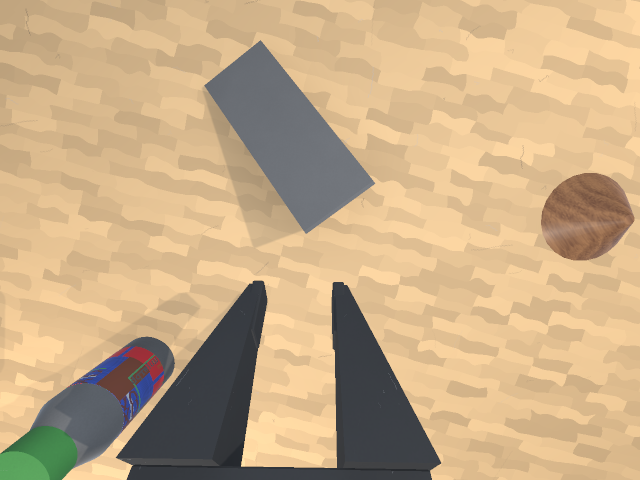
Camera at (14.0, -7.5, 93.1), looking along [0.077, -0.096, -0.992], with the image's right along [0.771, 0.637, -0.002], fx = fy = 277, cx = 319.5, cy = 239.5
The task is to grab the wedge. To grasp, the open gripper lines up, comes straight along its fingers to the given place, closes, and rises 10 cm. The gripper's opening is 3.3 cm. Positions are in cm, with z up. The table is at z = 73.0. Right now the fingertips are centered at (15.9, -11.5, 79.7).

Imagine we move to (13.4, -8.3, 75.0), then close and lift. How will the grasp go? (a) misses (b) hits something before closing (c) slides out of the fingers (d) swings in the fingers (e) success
b

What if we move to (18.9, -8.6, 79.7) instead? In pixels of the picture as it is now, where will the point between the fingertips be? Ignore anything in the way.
(381, 285)

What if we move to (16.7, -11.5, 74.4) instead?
(313, 274)

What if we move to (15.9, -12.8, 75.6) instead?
(291, 287)

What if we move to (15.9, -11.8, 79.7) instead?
(294, 296)
